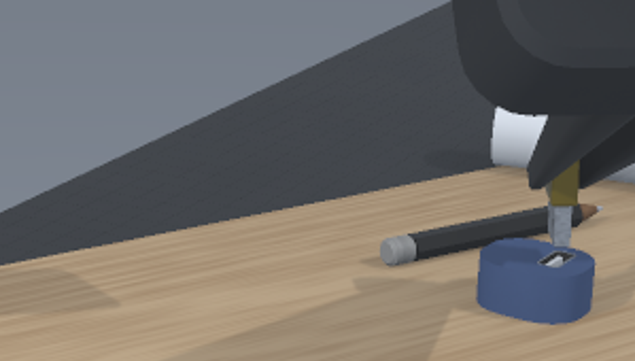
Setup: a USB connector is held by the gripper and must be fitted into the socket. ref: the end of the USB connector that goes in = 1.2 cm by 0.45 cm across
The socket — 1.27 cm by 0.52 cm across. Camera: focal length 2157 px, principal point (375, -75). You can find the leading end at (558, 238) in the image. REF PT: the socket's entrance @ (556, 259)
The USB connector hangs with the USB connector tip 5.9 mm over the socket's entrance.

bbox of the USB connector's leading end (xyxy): [547, 228, 570, 247]
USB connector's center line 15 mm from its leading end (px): (560, 186)
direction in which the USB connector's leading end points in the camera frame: [-0.02, 0.96, 0.27]
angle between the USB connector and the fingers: 50°
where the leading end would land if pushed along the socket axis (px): (556, 259)
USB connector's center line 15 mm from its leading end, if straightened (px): (563, 184)

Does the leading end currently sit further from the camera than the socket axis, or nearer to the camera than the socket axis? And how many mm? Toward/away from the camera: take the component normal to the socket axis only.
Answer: 0.0 mm

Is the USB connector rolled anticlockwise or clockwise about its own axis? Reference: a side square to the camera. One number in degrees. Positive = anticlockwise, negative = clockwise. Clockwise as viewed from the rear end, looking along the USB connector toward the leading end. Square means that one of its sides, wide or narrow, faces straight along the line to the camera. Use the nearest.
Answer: 10

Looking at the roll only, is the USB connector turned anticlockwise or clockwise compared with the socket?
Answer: anticlockwise

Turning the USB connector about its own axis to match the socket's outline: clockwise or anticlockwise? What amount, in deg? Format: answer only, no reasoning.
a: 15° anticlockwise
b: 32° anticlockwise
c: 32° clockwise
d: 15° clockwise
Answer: c

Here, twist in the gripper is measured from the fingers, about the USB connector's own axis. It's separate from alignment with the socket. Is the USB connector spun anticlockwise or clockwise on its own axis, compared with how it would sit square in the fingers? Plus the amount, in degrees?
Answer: clockwise, 11°

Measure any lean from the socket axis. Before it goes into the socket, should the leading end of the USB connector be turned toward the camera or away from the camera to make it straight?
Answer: toward
